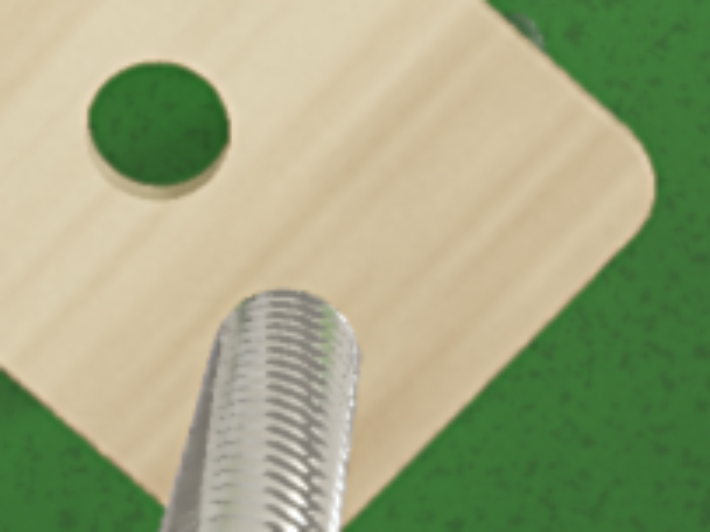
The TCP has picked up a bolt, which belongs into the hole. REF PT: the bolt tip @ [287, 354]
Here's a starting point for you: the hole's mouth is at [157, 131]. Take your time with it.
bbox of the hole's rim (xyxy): [84, 60, 230, 200]
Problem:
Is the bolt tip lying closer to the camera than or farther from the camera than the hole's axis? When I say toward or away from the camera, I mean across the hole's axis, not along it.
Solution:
farther
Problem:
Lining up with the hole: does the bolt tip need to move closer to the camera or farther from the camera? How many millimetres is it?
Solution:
2.8 mm closer
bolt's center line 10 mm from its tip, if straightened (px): [290, 451]
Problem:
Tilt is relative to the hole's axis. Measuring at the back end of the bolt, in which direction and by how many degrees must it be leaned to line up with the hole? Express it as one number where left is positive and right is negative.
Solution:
-6°
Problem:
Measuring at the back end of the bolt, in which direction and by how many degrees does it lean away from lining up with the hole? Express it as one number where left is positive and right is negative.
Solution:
+6°
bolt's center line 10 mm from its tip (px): [267, 450]
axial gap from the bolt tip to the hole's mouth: 24.0 mm
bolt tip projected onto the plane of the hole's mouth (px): [283, 179]
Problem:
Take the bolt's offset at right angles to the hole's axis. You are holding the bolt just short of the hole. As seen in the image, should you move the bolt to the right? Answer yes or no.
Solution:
No
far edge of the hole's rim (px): [154, 200]
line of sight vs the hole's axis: 21°
